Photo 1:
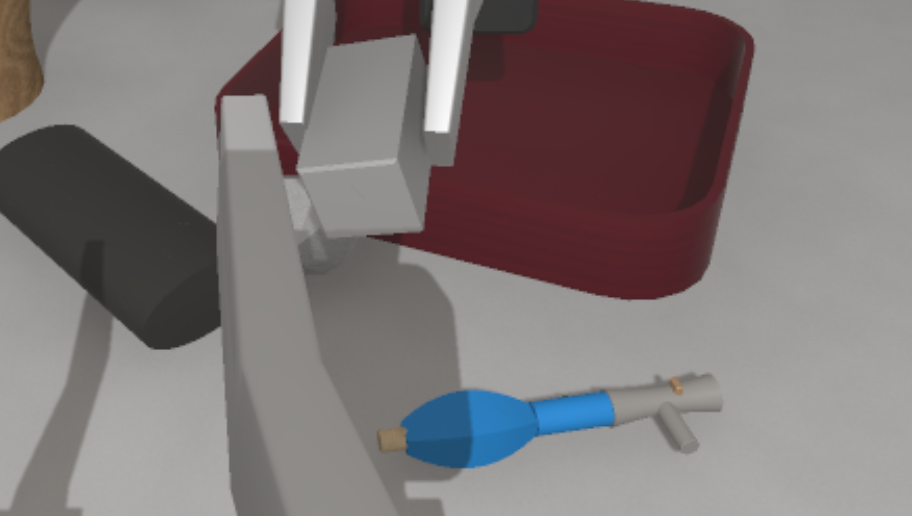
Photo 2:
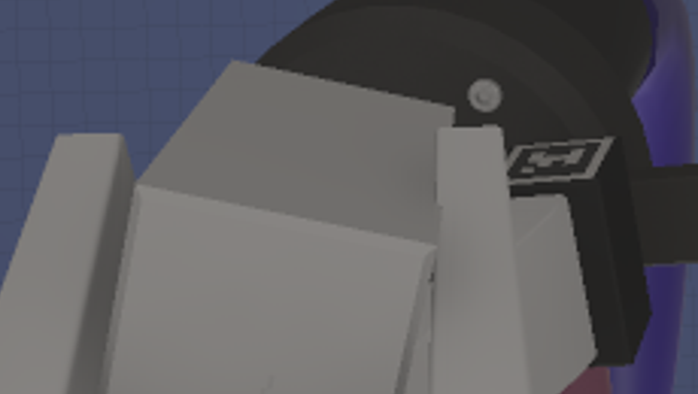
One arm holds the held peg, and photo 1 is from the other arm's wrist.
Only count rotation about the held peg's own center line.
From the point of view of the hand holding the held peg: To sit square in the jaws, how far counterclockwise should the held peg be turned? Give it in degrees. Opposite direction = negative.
+14

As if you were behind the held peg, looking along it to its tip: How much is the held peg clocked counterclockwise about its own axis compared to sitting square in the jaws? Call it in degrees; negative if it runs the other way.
-14

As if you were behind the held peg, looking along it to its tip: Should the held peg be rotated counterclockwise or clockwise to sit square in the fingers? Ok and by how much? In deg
Counterclockwise, 14°

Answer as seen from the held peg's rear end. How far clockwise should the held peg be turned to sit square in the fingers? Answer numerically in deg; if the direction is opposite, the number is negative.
-14
